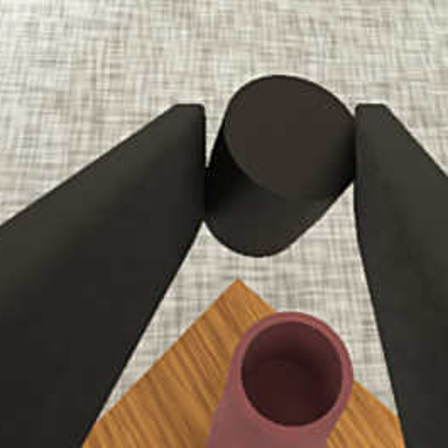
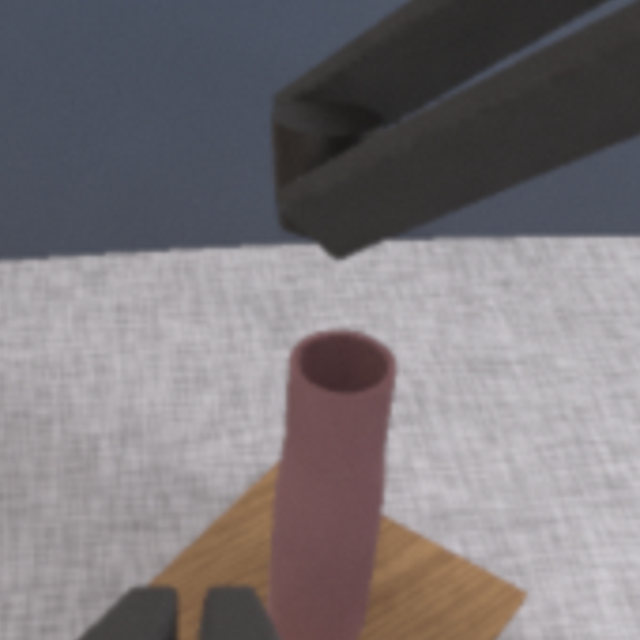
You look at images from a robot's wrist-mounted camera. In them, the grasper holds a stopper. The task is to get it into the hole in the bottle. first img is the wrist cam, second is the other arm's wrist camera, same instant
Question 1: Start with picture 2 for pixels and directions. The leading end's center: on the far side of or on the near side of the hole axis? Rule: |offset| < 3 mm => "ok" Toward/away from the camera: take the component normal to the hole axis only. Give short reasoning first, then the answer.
Picture 2: leading end at [321, 222], hole at [343, 363]
Picture 1: leading end at [252, 207], hole at [292, 371]
Let g be the gap along the axis, d the offset away from picture 2's camera, and s the offset to the right in picture 2
s ≈ -8.4 mm
In picture 2 it looks 32.4 mm out along the axis: 0.77 g + 0.64 d + 0.01 s = 32.4
In picture 1 it looks -18.6 mm across the axis (right is positive): 0.98 d + 0.22 s = -18.6
Solving: g = 56.4 mm, d = -17.1 mm
Answer: near side
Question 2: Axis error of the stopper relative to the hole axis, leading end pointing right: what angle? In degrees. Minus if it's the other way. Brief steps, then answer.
Leading end at [321, 222]
20 mm back along its center line: [326, 141]
If it were straight, that would be at [327, 148]
The difference has a component of 2.0 px left
At about 4.45 px/mm, that's 2.0 / 4.45 = 0.4 mm
Its top leans asin(0.4 / 20) = 1° that way, so its leading end points right
Answer: +1
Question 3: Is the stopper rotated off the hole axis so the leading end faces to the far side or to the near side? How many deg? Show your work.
Leading end at [321, 222]
20 mm back along its center line: [326, 141]
If it were straight, that would be at [327, 148]
The difference has a component of 7.9 px to the far side
At about 2.17 px/mm, that's 7.9 / 2.17 = 3.6 mm
Its top leans asin(3.6 / 20) = 10° that way, so its leading end points to the near side
Answer: 10 degrees to the near side
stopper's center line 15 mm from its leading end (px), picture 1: [276, 167]
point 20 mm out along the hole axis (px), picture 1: [304, 339]
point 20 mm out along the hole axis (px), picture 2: [348, 305]
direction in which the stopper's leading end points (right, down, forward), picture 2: [-0.03, 0.82, 0.58]
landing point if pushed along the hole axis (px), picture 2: [307, 402]
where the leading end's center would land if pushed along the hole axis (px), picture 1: [229, 323]
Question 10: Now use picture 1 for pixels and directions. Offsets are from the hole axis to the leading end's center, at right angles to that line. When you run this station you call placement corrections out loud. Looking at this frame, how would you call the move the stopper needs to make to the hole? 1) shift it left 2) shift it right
2
